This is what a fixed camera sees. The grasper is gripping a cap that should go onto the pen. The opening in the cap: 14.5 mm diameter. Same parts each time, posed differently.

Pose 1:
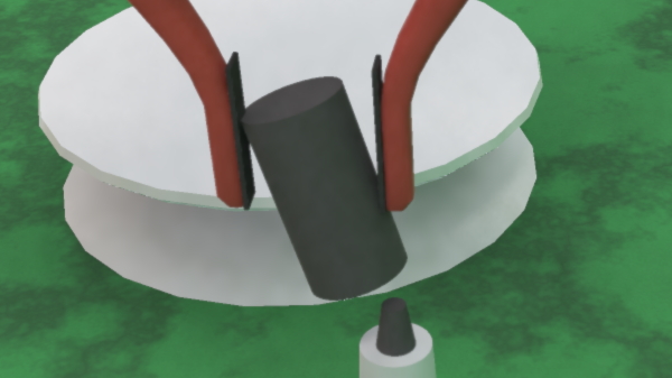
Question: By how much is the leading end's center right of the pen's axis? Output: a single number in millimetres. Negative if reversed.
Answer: -5
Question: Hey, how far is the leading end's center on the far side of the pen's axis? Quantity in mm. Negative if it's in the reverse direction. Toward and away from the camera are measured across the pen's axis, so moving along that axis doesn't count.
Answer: 3
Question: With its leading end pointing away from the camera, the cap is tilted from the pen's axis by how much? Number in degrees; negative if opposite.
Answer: -9.8
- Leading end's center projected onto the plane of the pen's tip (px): [361, 297]

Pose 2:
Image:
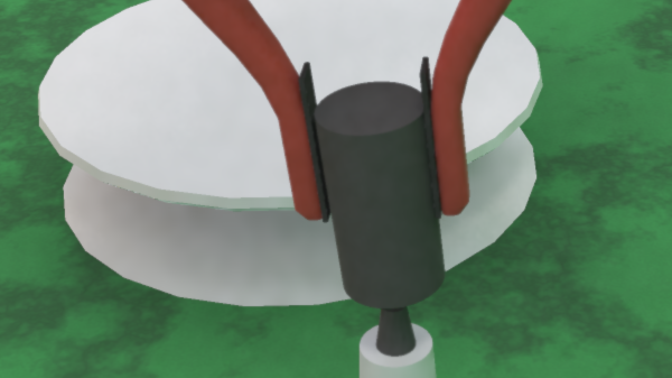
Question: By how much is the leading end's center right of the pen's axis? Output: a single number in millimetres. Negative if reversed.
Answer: 0
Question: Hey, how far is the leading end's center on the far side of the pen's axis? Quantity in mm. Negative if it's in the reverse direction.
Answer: 0
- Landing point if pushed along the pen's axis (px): [395, 304]

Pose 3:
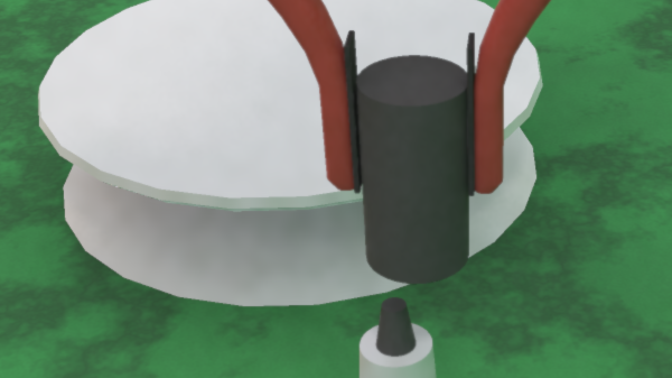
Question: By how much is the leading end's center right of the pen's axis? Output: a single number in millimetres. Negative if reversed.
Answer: 4
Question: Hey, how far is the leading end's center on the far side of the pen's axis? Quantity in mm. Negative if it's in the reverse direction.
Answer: 2
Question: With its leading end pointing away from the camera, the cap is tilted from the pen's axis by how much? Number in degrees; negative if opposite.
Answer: -0.3
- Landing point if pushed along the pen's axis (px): [419, 297]

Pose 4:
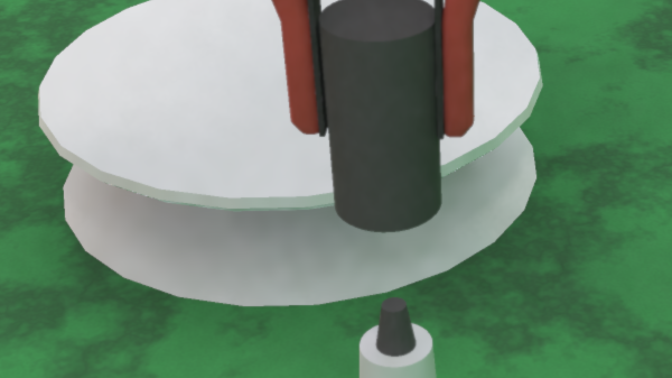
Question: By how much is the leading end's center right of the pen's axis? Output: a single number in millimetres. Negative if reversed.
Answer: 0
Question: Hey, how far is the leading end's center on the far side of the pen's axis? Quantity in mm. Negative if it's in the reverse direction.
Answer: 0
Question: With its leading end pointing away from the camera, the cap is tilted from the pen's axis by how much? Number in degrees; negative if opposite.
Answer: 0.0
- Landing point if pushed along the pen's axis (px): [393, 304]

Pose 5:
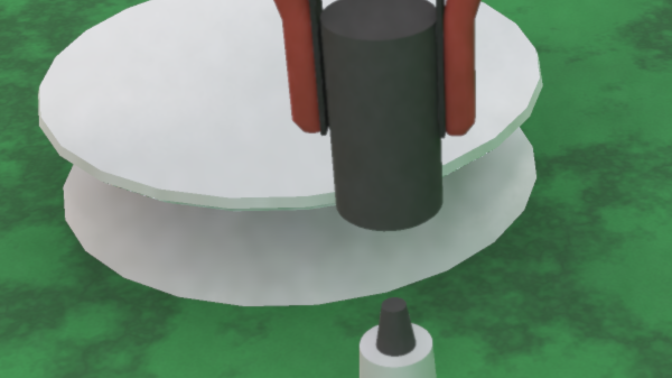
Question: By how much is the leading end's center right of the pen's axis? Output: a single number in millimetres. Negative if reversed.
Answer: 0
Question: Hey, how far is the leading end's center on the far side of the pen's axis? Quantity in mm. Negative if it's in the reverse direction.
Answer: 0
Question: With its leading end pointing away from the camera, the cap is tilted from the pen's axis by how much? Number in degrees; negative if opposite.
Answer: 0.1
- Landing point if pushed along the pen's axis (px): [395, 304]
